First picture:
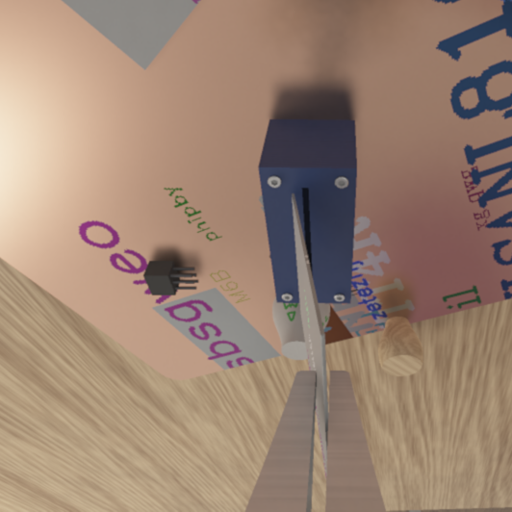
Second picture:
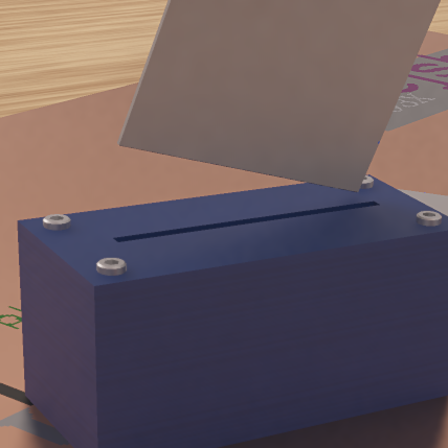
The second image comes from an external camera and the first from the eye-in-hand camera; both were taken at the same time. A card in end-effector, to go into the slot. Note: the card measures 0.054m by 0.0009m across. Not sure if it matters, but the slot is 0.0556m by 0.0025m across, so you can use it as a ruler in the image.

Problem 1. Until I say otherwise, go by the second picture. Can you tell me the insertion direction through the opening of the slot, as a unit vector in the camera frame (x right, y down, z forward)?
[-0.06, 0.90, 0.43]

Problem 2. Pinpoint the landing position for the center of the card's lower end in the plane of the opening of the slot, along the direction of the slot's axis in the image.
(243, 214)

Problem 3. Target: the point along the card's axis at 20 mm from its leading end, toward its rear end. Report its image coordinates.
(283, 71)

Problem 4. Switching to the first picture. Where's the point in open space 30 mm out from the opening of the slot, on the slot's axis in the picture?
(303, 297)

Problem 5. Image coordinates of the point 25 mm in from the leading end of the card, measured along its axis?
(303, 289)

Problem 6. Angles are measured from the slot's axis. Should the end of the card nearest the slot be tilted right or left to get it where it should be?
right

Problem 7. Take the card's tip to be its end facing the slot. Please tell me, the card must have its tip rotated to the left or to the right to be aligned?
To the right.

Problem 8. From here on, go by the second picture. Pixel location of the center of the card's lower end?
(244, 169)

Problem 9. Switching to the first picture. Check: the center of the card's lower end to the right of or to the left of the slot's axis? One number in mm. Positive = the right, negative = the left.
-3.7

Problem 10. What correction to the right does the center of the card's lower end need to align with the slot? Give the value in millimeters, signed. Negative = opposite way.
3.7

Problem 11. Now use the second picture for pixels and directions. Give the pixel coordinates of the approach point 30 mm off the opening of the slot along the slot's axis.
(256, 62)

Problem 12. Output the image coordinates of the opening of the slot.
(252, 220)

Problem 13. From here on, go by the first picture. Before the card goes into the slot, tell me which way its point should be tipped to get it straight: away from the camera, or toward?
Toward

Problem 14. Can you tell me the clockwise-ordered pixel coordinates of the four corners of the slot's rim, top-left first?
(301, 187), (308, 187), (313, 286), (307, 286)

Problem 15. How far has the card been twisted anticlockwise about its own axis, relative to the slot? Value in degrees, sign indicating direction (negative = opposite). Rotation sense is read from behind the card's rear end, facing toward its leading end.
1

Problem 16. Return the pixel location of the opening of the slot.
(308, 242)

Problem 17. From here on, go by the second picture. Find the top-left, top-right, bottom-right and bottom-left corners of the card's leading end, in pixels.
(123, 145), (350, 189), (352, 191), (125, 147)

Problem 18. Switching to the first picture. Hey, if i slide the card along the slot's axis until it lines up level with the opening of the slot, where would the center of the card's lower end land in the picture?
(299, 242)

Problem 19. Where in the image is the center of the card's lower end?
(297, 257)

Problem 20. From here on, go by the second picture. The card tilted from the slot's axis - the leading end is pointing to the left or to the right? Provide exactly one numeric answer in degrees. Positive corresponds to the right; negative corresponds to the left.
-19

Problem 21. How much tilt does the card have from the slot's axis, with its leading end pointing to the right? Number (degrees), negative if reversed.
-19

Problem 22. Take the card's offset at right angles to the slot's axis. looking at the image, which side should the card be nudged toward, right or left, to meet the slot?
right

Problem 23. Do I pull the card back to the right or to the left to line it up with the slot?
right
